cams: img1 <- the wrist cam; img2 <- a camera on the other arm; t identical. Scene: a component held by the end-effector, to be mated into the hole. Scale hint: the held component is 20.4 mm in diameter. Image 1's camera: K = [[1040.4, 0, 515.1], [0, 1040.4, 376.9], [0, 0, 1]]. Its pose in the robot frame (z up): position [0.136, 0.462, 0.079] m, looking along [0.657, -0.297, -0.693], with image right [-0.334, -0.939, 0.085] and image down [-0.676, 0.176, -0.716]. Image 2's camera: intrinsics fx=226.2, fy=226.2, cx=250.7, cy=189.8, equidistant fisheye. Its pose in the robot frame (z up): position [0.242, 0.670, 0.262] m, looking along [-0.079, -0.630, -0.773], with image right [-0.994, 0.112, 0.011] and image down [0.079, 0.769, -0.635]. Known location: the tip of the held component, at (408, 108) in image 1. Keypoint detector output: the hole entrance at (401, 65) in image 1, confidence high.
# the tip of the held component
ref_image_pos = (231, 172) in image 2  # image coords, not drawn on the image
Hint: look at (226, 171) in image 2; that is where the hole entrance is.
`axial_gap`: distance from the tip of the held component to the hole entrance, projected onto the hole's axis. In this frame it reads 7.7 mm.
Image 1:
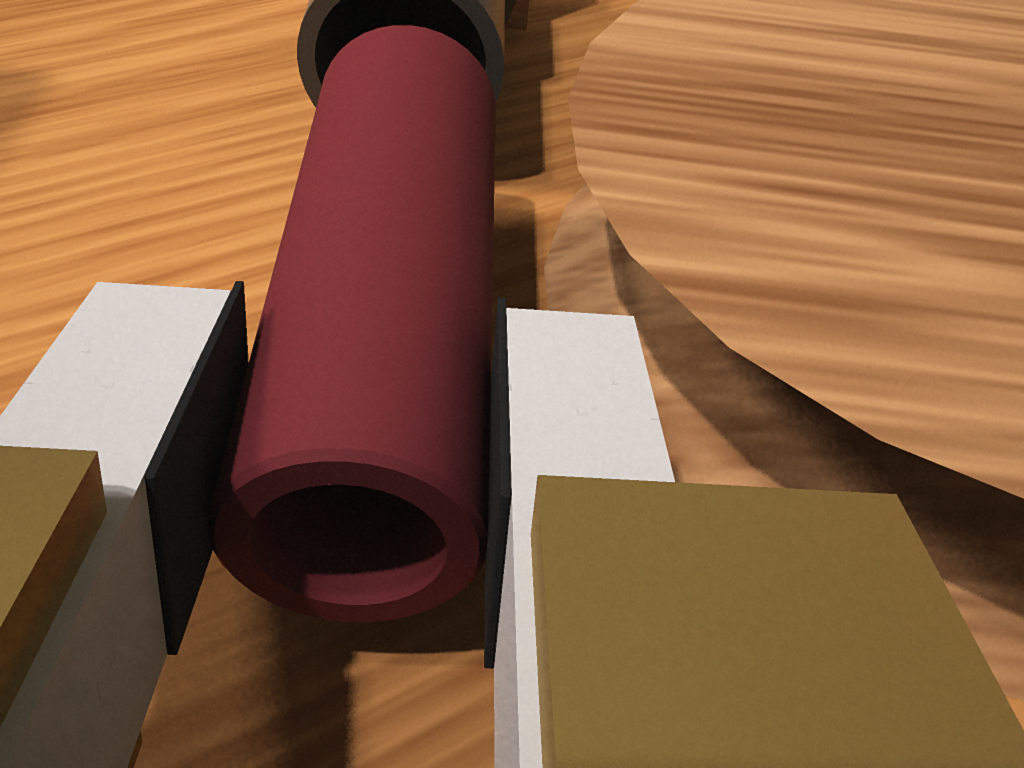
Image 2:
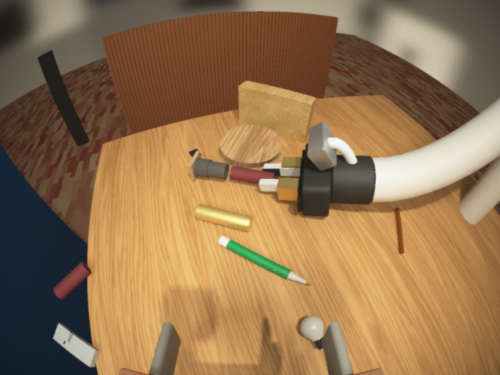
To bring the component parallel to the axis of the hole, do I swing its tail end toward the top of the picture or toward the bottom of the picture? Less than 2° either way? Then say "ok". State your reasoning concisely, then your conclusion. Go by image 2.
Tip at (231, 172)
50 mm back along its center line: (264, 178)
If it were straight, that would be at (264, 178)
The difference has a component of 0.2 px toward the top of the picture
At about 0.68 px/mm, that's 0.2 / 0.68 = 0.3 mm
Its tail end leans asin(0.3 / 50) = 0° that way
Final answer: ok
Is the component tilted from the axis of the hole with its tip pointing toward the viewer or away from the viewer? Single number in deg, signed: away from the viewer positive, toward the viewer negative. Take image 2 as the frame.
0
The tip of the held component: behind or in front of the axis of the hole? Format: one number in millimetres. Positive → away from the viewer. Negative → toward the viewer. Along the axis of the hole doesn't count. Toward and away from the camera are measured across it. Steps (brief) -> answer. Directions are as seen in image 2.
Image 2: tip at (231, 172), hole at (226, 171)
Image 1: tip at (408, 108), hole at (401, 65)
Let g be the gap along the axis, d the offset away from image 2's camera, and s the offset downward in image 2
s ≈ -0.2 mm
In image 2 it looks 7.9 mm out along the axis: 0.97 g + 0.25 d = 7.9
In image 1 it looks 1.7 mm across the axis (right is positive): 0.77 d - 0.64 s = 1.7
Solving: g = 7.6 mm, d = 2.0 mm
Final answer: +2.0
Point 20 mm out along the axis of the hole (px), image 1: (386, 154)
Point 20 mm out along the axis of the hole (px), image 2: (239, 174)
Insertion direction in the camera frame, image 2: [-0.97, -0.18, 0.13]
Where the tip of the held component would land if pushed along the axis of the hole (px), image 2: (227, 171)
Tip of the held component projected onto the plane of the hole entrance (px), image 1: (413, 76)
